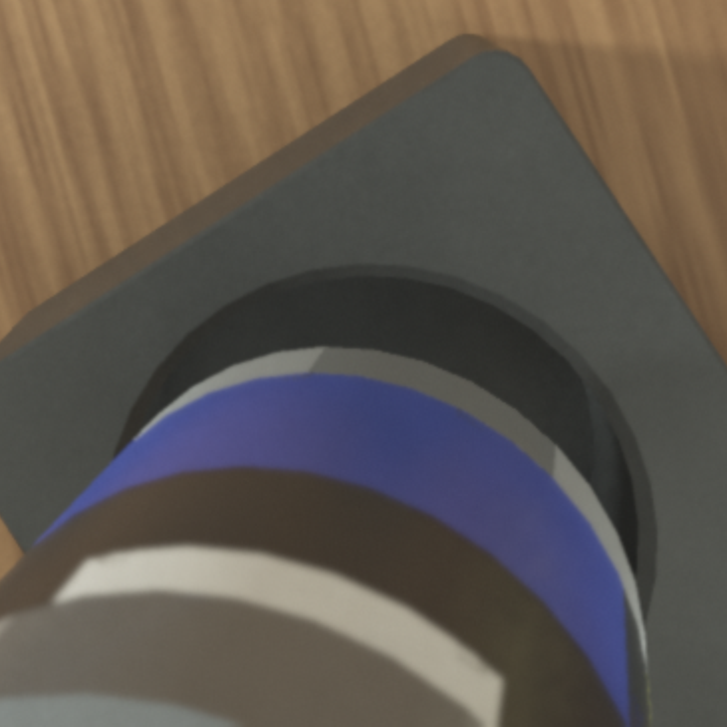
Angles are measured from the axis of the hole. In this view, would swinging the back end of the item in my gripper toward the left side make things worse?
Yes
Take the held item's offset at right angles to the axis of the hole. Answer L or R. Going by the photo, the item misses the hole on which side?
L
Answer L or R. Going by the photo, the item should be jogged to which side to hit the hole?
R
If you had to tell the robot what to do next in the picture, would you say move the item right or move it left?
I'd say move it right.
